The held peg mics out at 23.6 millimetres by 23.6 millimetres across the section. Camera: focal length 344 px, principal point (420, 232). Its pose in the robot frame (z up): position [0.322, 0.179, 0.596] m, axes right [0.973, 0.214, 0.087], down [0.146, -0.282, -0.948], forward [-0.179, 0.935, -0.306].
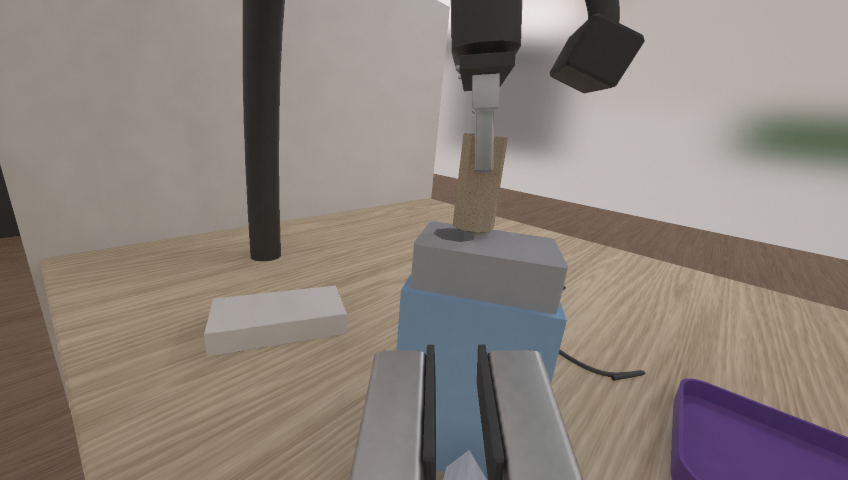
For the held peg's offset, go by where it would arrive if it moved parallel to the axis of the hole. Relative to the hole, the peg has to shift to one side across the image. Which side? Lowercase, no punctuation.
left
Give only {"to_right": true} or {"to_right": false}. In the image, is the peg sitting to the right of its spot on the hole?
{"to_right": true}
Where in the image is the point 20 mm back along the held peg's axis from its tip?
(477, 195)
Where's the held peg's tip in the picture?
(473, 227)
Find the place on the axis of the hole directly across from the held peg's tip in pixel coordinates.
(454, 229)
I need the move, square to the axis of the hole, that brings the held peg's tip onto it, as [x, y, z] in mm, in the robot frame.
[-10.0, -11.1, 0.0]
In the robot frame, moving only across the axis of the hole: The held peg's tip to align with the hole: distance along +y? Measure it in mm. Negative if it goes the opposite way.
-11.1
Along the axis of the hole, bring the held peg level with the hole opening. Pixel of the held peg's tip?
(472, 231)
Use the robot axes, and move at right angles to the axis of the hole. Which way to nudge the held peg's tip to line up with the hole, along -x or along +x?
-x
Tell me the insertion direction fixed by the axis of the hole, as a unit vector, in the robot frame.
[0.00, 0.00, -1.00]
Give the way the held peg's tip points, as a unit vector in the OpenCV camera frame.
[-0.09, 0.95, 0.31]
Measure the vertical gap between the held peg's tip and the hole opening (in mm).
3.0
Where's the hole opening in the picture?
(454, 234)
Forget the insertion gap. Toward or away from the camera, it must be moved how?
Toward the camera
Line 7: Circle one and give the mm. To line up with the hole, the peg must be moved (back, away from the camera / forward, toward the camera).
Forward, toward the camera, 10.5 mm
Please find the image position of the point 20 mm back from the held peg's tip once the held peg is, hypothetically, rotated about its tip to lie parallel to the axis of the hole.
(477, 195)
